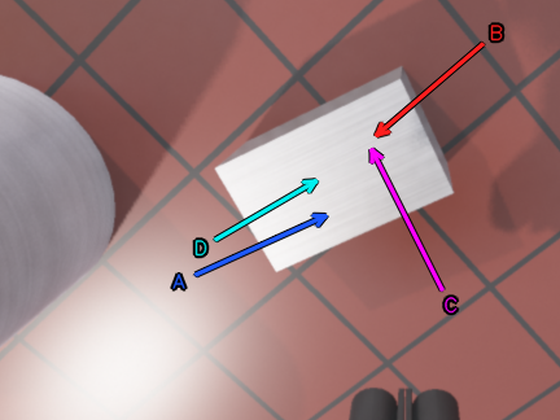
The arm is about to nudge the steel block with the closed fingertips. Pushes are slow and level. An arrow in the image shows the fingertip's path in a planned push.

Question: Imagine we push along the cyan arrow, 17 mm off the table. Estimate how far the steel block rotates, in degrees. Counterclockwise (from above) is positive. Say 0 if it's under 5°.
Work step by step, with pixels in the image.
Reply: The push goes from (216, 239) to (315, 181).
In the image, it goes mostly right.
The center of mass is at (341, 165).
The push's line passes through the center of mass.
Pushing right, through the center of mass, slides it with almost no turn.
Answer: 0
